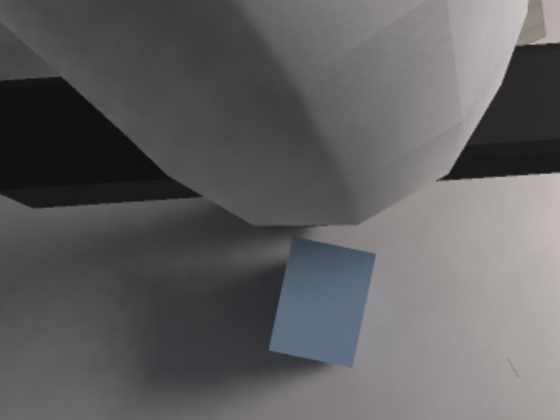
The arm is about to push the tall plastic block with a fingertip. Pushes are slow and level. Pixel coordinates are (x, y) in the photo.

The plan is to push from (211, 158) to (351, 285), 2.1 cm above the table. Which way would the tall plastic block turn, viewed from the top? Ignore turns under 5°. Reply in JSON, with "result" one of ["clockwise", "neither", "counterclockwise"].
{"result": "clockwise"}
